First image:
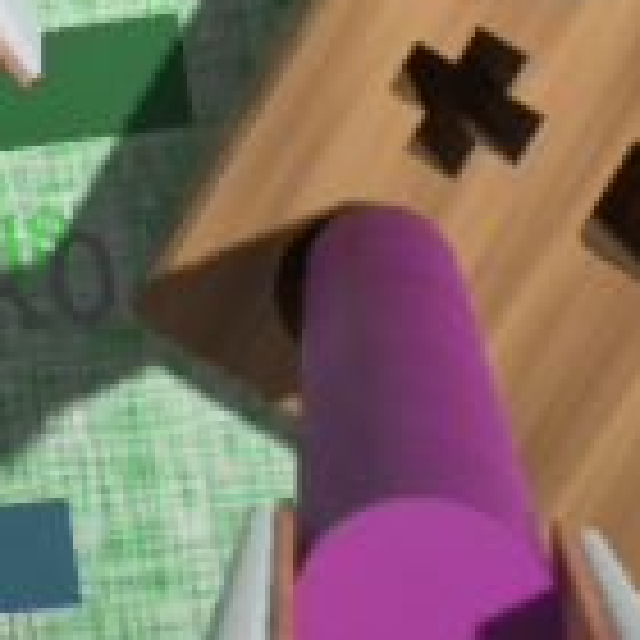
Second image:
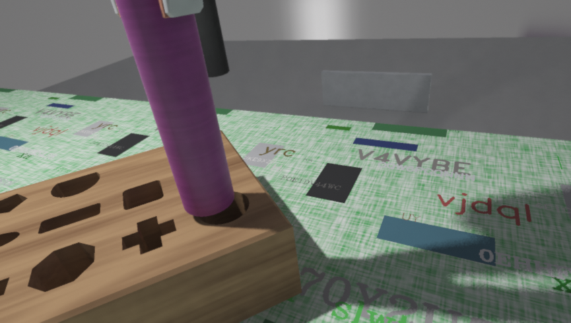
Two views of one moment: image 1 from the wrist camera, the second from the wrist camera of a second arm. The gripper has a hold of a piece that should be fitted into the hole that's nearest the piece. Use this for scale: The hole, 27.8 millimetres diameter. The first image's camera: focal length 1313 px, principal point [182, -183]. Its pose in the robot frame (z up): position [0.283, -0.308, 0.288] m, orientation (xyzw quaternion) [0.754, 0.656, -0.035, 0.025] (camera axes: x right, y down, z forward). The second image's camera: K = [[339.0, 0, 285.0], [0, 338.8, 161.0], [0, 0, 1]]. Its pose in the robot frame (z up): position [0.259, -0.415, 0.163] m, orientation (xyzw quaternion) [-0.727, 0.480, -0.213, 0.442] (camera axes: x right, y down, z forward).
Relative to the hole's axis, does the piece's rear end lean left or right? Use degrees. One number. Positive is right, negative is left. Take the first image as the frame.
-1.4
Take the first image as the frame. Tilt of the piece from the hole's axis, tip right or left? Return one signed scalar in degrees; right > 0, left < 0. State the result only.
1.4
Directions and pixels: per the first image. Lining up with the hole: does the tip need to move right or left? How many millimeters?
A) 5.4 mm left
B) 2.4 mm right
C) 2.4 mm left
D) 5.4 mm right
A
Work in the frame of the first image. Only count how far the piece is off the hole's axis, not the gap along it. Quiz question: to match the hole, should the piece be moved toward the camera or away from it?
Away from it
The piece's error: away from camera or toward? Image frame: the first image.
Toward the camera.
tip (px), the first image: [382, 281]
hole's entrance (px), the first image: [352, 291]
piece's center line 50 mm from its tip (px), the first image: [398, 407]
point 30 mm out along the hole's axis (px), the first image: [361, 359]
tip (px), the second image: [209, 199]
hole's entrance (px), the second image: [223, 206]
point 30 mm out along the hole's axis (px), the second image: [211, 159]
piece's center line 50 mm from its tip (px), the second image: [185, 112]
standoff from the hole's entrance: 6.3 mm
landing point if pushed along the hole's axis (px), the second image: [211, 208]
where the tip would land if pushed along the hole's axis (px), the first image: [380, 268]
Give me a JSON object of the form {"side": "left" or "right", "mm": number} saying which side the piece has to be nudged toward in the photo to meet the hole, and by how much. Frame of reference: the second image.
{"side": "right", "mm": 6.2}
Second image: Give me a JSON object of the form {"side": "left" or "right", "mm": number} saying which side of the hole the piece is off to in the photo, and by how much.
{"side": "left", "mm": 6.2}
